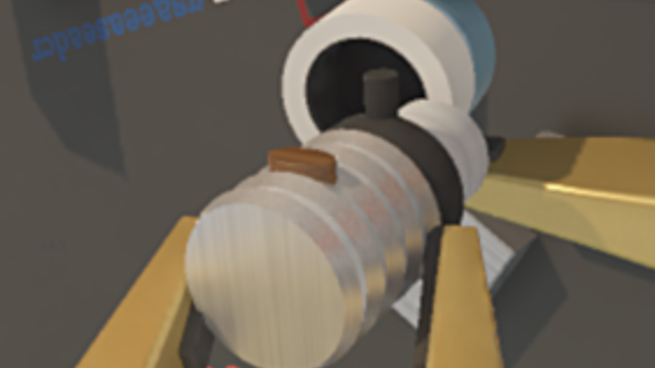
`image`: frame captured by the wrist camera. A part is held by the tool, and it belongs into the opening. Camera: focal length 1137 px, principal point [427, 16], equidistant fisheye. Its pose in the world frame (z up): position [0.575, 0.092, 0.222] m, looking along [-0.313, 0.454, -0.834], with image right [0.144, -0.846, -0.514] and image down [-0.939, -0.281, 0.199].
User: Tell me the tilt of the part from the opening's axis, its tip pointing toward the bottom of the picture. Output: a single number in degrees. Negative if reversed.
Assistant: 2
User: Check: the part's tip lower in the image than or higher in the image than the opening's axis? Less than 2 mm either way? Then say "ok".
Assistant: lower
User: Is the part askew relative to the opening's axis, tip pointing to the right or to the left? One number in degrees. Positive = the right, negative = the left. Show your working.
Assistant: Tip at [438, 151]
30 mm back along its center line: [327, 239]
If it were straight, that would be at [358, 255]
The difference has a component of 31.9 px to the left
At about 8.45 px/mm, that's 31.9 / 8.45 = 3.8 mm
Its back end leans asin(3.8 / 30) = 7° that way, so its tip points to the right
So: 7
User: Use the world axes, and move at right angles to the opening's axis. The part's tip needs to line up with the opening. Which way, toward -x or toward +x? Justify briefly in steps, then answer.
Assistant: Move to the right ≈ -11.2 mm, along [0.14, -0.96, -0.23]
Move toward the bottom of the picture ≈ -5.2 mm, along [-0.99, -0.13, -0.06]
x: -11.2 × 0.14 + -5.2 × -0.99 = 3.6 mm
So: +x
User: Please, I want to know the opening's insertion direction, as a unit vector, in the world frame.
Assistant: [0.03, 0.23, -0.97]
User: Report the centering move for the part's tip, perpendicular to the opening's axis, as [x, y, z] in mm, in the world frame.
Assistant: [3.5, 11.4, 2.8]
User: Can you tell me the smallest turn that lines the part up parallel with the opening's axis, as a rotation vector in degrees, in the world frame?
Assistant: [7, -1, 0]
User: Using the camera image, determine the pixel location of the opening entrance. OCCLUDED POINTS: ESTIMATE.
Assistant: [365, 100]
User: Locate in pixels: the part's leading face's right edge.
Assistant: [487, 160]
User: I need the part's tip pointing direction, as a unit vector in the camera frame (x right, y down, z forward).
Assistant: [0.42, -0.23, 0.88]
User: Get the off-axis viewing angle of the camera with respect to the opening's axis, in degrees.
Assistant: 30
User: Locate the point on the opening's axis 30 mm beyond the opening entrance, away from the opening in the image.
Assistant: [272, 191]
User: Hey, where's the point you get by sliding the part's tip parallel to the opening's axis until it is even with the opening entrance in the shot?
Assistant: [443, 144]
